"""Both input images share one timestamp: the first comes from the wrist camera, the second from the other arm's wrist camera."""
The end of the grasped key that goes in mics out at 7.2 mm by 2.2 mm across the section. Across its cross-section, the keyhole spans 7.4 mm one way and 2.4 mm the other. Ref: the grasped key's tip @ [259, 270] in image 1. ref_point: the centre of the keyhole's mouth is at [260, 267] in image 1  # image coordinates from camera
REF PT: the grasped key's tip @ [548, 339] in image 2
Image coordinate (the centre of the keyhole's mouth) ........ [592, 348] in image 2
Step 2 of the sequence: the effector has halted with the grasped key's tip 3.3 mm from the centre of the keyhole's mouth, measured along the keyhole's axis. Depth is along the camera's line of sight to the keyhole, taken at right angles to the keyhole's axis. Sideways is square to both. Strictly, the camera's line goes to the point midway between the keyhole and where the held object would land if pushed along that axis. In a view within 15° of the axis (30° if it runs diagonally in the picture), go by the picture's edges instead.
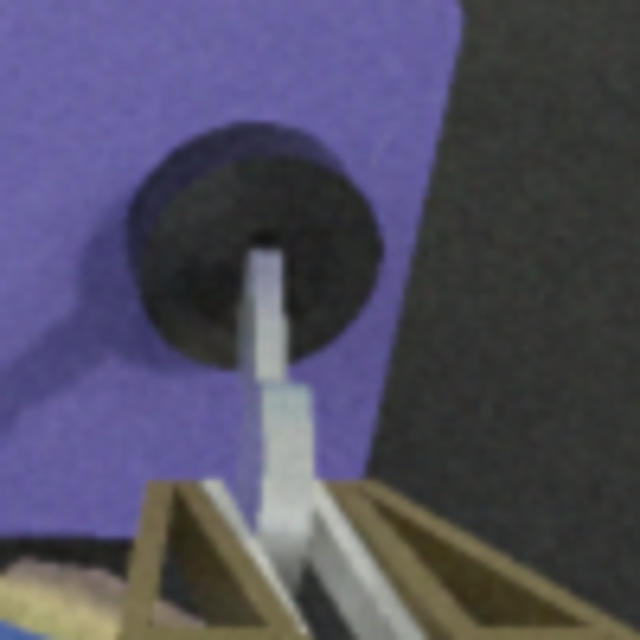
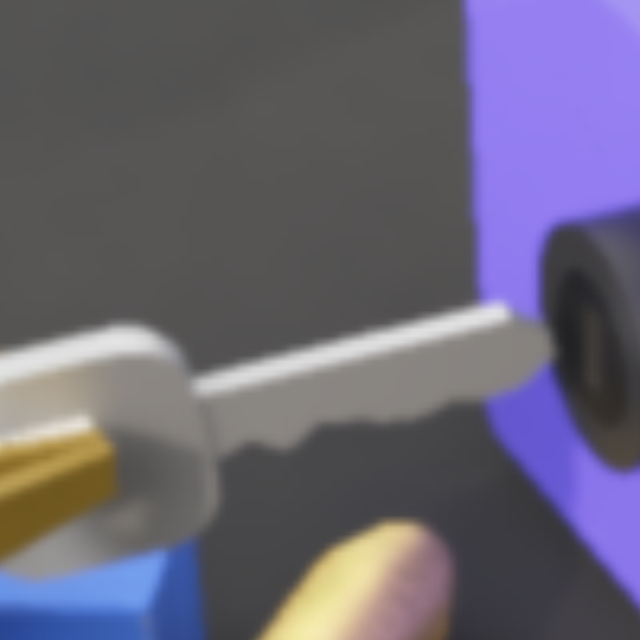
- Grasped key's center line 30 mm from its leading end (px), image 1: [262, 477]
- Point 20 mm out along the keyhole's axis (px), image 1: [316, 373]
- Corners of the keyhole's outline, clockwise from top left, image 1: [253, 228], [281, 229], [267, 306], [239, 305]
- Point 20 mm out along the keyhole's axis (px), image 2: [354, 410]
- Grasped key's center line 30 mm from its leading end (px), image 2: [170, 434]
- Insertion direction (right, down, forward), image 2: [0.86, -0.25, 0.45]
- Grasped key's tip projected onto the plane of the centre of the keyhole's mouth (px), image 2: [586, 329]
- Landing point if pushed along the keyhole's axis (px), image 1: [251, 254]
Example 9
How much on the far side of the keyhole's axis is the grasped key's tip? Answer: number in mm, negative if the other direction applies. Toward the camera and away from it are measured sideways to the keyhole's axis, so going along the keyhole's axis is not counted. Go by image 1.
-1.6
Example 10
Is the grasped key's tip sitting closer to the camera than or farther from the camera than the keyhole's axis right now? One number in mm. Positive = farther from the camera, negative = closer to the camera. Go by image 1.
-1.6
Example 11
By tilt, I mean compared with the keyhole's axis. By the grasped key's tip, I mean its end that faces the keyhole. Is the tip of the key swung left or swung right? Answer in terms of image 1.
It's swung right.
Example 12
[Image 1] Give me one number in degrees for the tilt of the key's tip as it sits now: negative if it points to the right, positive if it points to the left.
-13°
